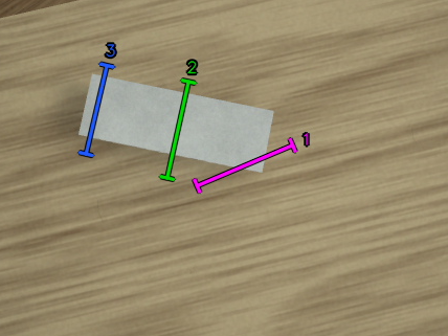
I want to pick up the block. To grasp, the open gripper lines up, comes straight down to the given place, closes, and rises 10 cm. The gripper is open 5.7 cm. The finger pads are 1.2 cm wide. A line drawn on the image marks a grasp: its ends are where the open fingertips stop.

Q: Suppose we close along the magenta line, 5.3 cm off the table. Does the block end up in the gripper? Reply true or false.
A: false
